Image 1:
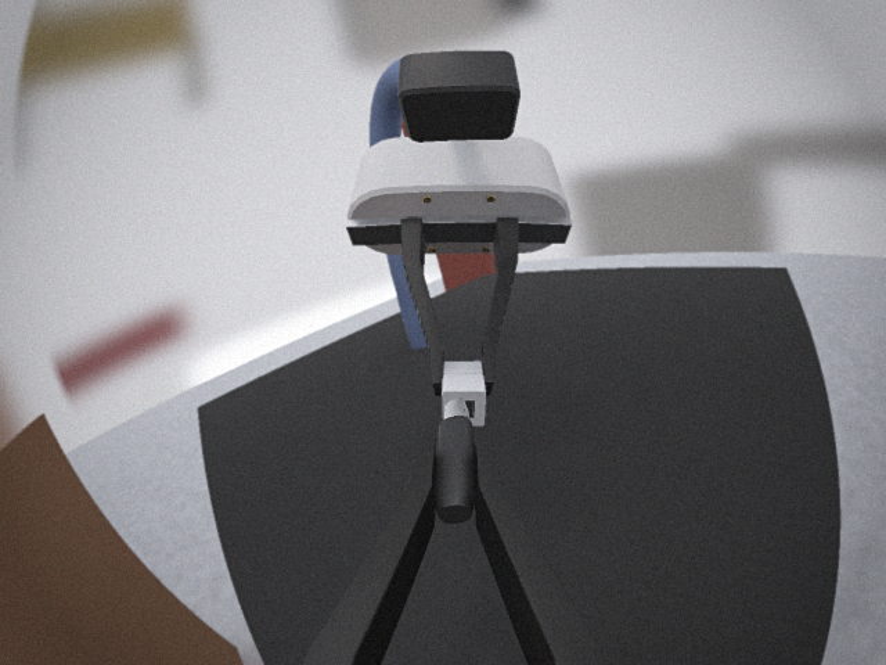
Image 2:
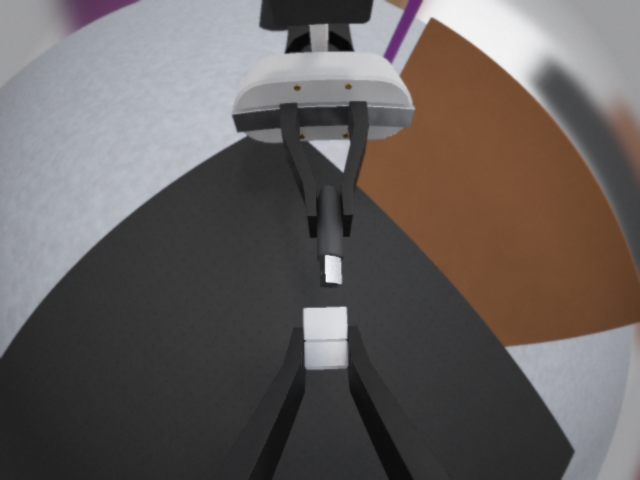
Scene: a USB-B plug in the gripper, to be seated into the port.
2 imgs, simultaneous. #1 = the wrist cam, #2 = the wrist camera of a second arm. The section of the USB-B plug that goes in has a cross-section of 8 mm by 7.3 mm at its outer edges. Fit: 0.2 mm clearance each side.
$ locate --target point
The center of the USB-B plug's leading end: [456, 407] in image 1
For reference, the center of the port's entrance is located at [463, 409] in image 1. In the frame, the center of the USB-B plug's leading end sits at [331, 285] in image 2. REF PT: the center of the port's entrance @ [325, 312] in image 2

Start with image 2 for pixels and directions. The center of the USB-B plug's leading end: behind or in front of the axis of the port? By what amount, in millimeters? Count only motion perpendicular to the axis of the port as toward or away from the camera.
9 mm in front
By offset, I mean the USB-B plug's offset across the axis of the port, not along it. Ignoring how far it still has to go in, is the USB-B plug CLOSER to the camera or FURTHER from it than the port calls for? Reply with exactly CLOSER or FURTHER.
CLOSER
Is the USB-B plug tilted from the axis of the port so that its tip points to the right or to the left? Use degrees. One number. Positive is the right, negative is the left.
-1
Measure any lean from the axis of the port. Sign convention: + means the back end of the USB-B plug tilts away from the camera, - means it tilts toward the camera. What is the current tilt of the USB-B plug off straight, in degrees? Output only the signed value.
-2
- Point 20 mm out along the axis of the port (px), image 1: [465, 442]
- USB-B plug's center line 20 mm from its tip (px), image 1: [456, 442]
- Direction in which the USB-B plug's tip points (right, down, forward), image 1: [0.04, -0.40, 0.92]
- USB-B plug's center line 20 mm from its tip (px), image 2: [330, 242]
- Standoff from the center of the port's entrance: 10 mm
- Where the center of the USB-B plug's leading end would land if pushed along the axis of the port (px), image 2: [332, 307]
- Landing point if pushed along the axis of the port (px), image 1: [456, 392]
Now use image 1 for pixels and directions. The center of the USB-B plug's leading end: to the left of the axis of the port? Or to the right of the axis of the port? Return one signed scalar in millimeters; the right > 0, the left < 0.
-3
